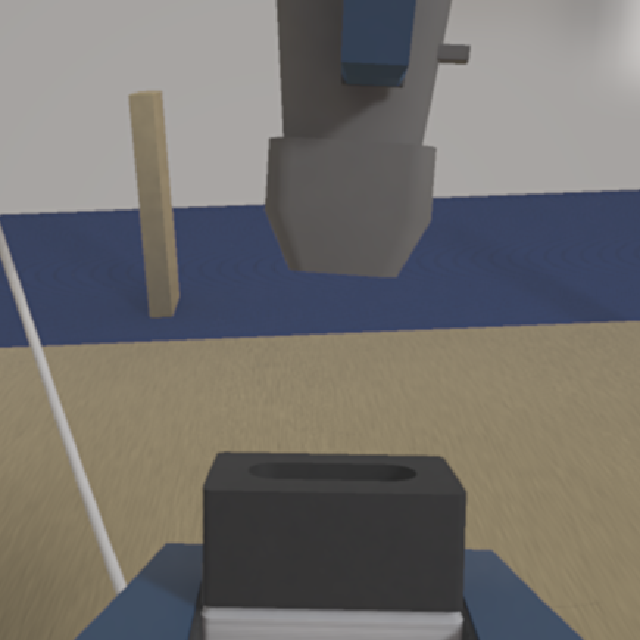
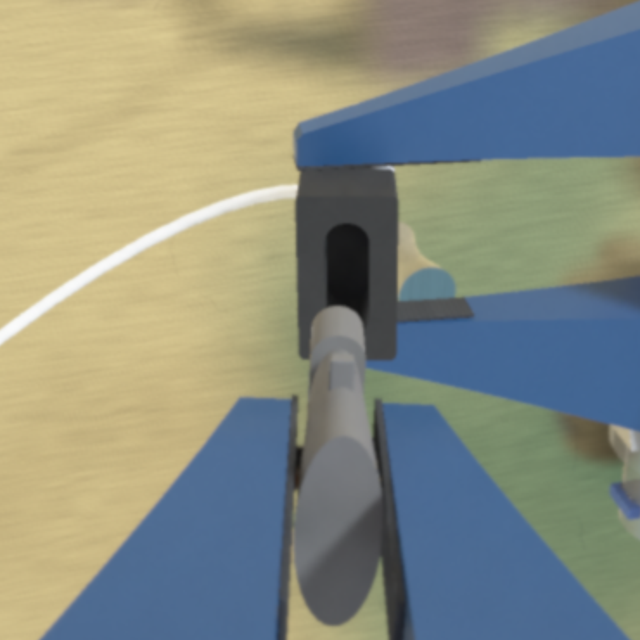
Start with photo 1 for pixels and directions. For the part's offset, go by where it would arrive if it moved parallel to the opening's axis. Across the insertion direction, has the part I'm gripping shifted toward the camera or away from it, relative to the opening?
It has shifted away from the camera.
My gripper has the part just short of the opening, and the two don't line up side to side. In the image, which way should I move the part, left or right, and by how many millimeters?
Left, 1 mm
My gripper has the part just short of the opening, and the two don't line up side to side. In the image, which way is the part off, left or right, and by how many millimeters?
Right, 1 mm
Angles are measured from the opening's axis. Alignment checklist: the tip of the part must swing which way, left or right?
right
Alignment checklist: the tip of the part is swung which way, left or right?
left
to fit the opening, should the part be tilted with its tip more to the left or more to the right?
right
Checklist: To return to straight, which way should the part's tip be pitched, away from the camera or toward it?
The tip should be pitched 2° toward the camera.
